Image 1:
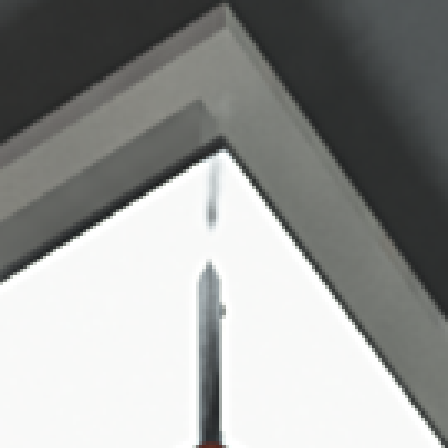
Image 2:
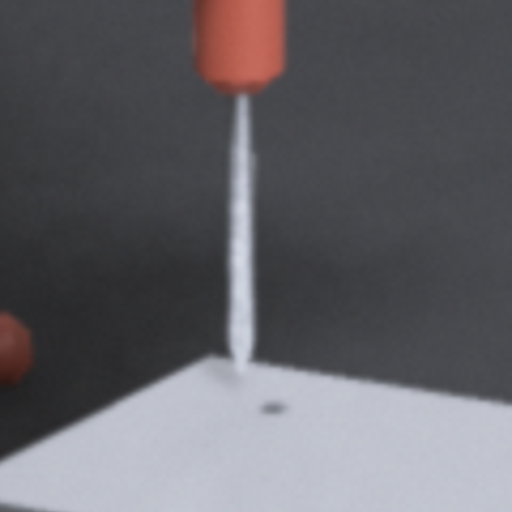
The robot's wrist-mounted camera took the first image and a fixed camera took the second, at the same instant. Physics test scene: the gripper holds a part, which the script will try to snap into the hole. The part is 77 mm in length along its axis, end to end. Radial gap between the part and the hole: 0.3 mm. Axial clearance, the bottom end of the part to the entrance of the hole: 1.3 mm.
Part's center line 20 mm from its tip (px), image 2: (239, 156)
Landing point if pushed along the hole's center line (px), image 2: (242, 389)
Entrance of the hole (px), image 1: (211, 311)
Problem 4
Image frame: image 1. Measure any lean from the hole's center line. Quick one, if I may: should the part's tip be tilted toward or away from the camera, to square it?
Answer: Away
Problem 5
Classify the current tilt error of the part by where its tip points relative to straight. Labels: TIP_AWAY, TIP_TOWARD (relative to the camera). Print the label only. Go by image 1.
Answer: TIP_TOWARD
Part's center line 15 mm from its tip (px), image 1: (210, 369)
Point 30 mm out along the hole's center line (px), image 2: (259, 63)
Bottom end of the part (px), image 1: (209, 258)
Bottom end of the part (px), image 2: (241, 374)
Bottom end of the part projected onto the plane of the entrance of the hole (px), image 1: (209, 250)
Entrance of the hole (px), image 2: (273, 408)
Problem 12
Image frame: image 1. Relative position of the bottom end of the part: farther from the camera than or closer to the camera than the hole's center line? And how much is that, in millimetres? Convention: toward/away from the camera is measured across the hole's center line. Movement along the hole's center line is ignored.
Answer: 6 mm closer
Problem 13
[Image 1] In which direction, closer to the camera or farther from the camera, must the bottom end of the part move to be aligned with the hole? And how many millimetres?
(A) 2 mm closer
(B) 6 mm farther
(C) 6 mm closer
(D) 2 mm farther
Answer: B
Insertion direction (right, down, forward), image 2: [-0.01, 0.95, 0.32]
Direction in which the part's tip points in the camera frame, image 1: [0.00, -0.67, 0.74]
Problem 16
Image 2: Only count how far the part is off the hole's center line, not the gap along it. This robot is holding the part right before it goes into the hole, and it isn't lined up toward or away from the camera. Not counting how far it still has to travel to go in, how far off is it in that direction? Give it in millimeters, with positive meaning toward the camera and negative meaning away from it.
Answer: -6 mm
